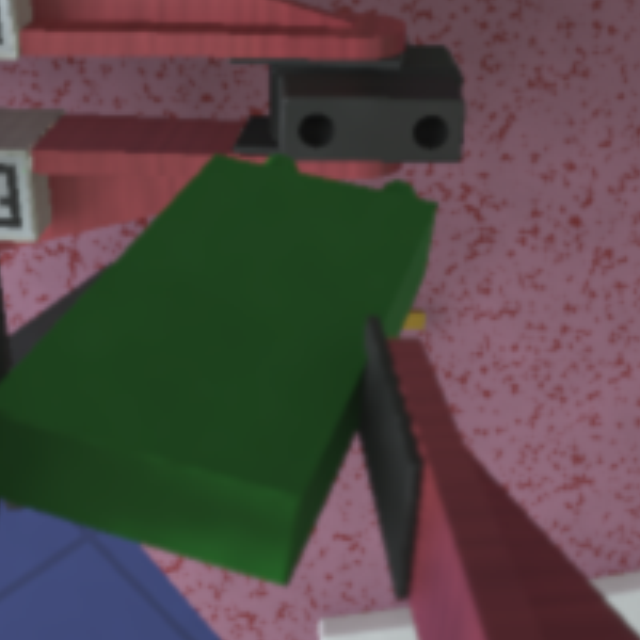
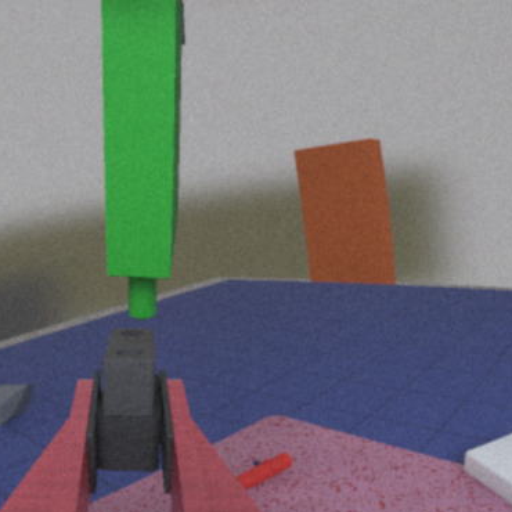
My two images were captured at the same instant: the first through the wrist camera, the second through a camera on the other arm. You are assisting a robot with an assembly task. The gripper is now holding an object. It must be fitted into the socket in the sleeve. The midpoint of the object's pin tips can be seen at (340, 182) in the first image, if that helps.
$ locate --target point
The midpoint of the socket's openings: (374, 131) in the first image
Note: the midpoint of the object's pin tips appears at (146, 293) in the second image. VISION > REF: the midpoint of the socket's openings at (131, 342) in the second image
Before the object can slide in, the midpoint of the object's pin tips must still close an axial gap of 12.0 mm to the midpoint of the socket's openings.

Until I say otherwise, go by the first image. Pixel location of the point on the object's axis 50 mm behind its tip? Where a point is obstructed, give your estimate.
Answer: (227, 354)
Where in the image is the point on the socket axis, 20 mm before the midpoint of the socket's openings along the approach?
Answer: (388, 184)
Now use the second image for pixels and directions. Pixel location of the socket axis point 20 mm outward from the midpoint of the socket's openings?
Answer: (131, 252)
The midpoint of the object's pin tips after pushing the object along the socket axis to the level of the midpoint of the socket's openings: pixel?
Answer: (145, 349)
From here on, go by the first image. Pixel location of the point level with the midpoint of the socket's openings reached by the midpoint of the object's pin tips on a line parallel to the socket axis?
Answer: (335, 151)
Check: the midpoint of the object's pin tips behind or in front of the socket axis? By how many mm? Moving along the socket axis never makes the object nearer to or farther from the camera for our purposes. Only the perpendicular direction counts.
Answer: Behind, 2 mm
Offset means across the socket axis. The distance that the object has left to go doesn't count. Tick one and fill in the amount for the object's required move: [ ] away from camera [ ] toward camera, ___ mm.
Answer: Toward camera, 2 mm
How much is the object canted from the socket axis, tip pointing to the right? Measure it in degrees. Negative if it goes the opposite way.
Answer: +18
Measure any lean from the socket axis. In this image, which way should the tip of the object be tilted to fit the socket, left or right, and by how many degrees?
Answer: Left, 18 degrees
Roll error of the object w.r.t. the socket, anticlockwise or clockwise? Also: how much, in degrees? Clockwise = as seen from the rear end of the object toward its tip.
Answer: Clockwise, 5°
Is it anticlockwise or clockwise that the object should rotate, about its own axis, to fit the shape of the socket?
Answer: Anticlockwise
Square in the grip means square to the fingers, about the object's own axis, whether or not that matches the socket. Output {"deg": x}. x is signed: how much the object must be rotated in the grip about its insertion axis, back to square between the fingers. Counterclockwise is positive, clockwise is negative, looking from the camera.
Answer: {"deg": 5}
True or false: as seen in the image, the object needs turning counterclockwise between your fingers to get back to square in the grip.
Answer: True
